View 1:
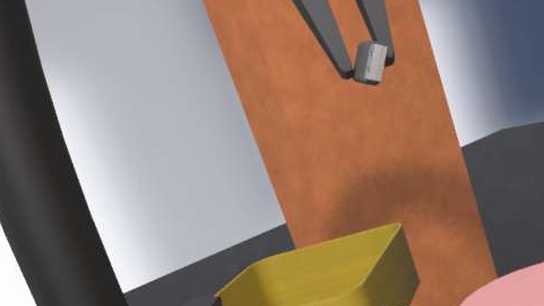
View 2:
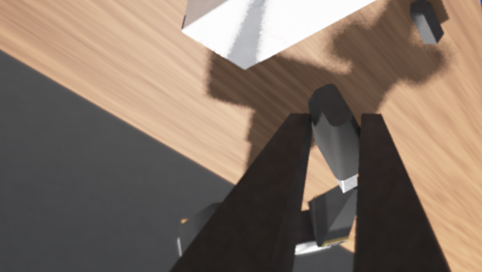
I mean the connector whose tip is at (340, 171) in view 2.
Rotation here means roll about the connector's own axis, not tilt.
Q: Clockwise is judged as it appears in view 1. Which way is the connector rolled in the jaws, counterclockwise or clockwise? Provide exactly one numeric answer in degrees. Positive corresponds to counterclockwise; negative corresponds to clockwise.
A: -29
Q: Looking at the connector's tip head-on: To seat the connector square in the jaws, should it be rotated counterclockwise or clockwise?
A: Counterclockwise
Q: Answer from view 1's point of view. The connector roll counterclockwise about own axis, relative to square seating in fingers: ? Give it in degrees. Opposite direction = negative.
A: -29
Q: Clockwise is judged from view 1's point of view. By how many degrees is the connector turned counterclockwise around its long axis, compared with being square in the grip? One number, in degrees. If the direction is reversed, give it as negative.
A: -29
